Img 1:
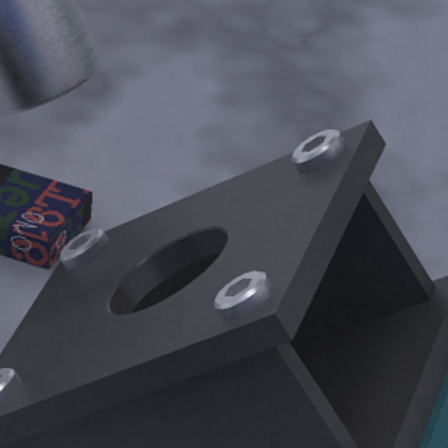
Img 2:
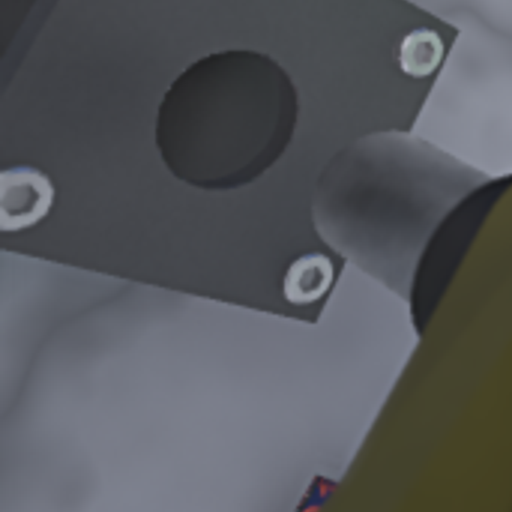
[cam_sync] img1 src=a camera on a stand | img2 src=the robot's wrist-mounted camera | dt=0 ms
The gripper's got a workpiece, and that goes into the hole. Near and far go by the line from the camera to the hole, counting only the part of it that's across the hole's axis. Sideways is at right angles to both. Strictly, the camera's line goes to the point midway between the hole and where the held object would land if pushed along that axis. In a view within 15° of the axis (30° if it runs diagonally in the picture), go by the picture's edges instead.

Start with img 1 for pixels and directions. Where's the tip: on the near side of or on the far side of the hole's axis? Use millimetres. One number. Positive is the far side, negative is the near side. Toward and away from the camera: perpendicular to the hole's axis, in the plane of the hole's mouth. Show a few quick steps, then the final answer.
Img 1: tip at (44, 89), hole at (166, 270)
Img 2: tip at (378, 193), hole at (231, 119)
Let g be the gap along the axis, d the offset away from img 1's camera, and s the offset to the right in img 1
s ≈ -0.2 mm
In img 1 it looks 25.9 mm out along the axis: 0.95 g + 0.32 d = 25.9
In img 2 it looks 2.0 mm across the axis (down is positive): 0.84 d + 0.54 s = 2.0
Solving: g = 26.4 mm, d = 2.5 mm
Answer: 2.5
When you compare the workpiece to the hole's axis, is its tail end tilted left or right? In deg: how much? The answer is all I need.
10° right
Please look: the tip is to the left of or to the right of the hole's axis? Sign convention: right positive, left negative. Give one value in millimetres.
-0.2
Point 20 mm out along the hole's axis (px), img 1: (78, 137)
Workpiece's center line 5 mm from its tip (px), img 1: (27, 51)
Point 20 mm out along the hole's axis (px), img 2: (338, 158)
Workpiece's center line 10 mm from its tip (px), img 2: (424, 221)
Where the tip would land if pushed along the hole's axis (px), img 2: (234, 138)
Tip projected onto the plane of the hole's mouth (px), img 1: (162, 265)
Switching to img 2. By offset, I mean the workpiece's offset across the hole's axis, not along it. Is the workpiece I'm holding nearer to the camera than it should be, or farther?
It's farther than it should be.
